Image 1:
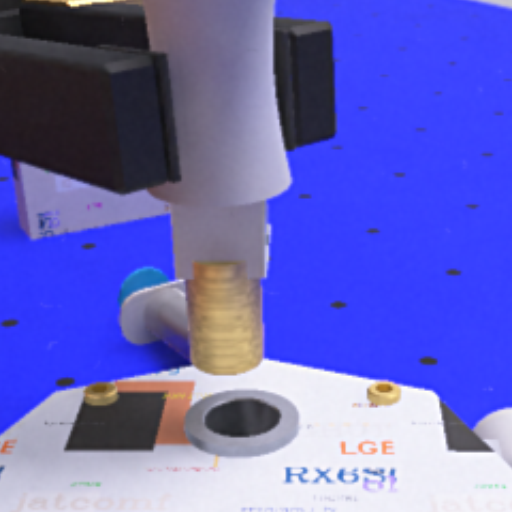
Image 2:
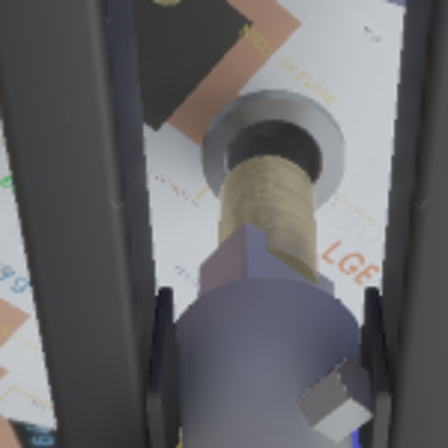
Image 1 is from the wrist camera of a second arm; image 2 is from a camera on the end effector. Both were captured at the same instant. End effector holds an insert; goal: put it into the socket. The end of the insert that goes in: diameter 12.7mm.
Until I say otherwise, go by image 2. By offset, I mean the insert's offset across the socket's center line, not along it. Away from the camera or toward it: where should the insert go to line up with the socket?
Away from it
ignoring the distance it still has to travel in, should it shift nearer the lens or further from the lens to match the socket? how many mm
further from the lens, 2.3 mm
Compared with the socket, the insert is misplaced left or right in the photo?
Left
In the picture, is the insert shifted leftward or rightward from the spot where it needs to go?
It's shifted leftward.
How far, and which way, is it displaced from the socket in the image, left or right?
0.9 mm left
